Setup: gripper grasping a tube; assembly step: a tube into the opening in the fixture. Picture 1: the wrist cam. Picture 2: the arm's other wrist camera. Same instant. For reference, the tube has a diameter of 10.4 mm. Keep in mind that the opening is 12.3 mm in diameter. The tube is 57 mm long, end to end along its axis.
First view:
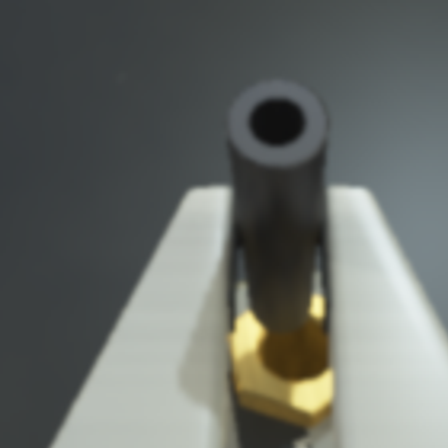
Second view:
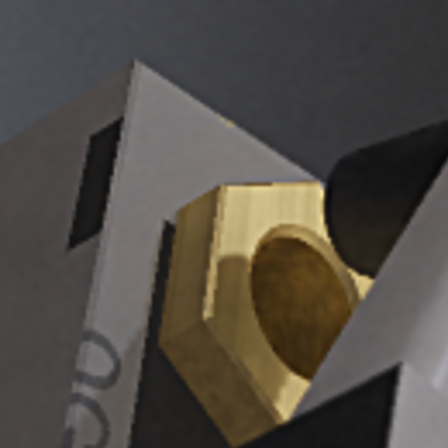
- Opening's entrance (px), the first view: (297,346)
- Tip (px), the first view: (280,302)
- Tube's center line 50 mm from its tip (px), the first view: (277,152)
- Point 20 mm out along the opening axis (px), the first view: (299,274)
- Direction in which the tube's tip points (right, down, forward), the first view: [0.01, 0.43, 0.90]
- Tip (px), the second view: (371,213)
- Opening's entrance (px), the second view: (309,303)
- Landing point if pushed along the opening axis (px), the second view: (293,256)
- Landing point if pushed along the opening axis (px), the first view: (280,330)
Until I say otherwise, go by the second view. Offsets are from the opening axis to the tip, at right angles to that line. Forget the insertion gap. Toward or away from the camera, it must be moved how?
Toward the camera
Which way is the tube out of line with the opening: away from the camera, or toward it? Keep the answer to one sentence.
It is out of line away from the camera.
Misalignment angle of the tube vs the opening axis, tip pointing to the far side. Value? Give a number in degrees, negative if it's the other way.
+13
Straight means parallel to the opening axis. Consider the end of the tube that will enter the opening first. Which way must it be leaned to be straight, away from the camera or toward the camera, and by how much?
Toward the camera, 13°
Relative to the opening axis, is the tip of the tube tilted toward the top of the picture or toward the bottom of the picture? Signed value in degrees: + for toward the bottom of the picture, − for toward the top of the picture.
-9
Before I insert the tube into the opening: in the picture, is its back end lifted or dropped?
Dropped
